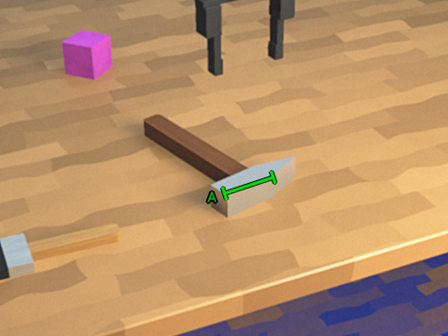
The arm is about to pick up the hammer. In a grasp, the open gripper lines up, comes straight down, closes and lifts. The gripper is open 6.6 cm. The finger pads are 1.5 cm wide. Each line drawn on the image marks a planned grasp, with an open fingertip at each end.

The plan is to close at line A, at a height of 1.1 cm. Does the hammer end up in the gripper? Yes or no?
No
